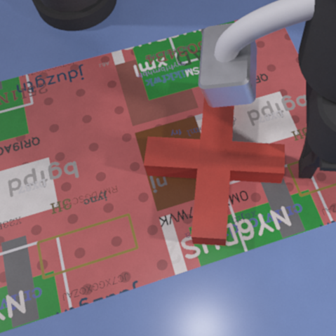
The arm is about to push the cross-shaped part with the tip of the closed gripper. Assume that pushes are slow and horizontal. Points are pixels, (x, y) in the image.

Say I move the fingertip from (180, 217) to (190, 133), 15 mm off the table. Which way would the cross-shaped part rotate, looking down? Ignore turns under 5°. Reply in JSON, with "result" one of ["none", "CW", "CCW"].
{"result": "CW"}

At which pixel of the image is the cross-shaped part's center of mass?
(215, 160)
